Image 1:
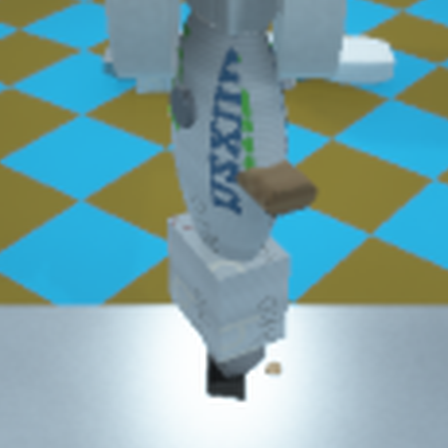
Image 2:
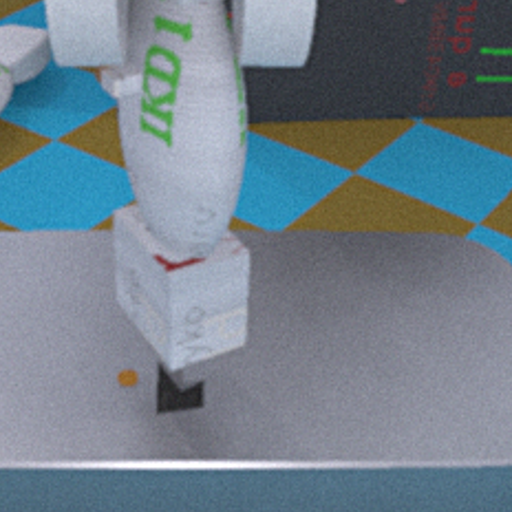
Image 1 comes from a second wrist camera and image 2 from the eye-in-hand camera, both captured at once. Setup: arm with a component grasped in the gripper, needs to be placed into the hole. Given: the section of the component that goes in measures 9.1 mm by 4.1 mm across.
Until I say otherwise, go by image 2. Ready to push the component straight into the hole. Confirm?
Not yet. Roll the component 28° clockwise, as seen from its upper end. Then push it straight in.
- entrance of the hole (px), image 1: (226, 370)
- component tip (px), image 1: (226, 360)
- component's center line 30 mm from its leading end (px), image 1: (227, 104)
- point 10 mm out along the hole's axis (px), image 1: (226, 297)
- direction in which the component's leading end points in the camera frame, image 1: [0.00, 0.73, 0.68]
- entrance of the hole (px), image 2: (180, 379)
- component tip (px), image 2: (179, 369)
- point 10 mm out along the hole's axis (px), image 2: (180, 297)
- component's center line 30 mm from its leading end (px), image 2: (179, 83)
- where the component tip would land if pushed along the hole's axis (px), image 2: (179, 380)
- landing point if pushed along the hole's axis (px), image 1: (226, 369)
